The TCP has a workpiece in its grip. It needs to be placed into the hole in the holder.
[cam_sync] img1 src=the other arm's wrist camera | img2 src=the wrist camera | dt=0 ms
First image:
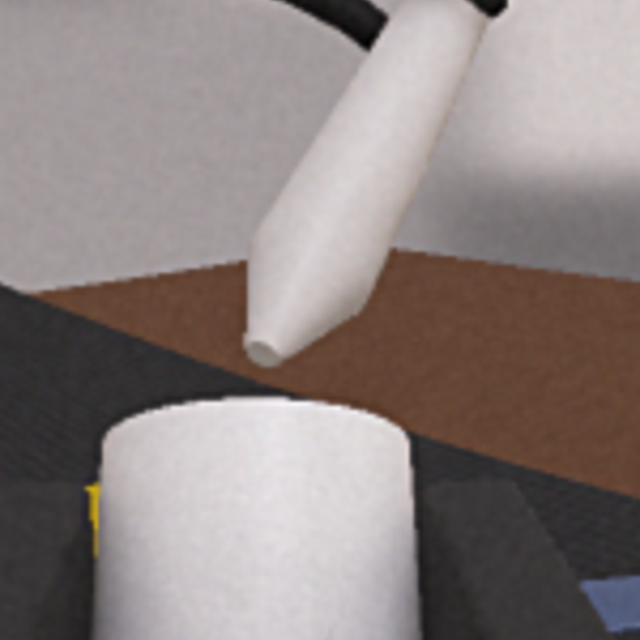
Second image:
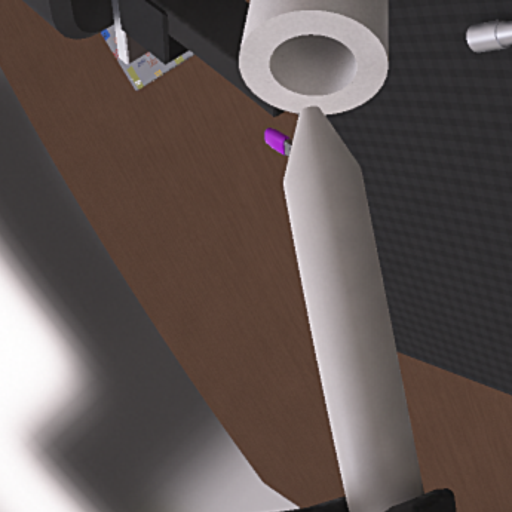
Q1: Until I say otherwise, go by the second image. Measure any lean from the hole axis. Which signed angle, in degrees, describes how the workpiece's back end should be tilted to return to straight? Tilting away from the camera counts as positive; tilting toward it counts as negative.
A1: -24.3°
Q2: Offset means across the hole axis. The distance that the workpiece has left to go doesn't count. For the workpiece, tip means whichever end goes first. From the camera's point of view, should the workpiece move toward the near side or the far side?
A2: Toward the near side.
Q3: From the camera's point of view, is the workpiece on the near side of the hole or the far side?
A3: The far side.
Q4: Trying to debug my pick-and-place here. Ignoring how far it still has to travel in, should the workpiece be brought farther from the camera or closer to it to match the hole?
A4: Closer
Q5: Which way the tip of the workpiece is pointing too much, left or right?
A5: It points too much to the left.
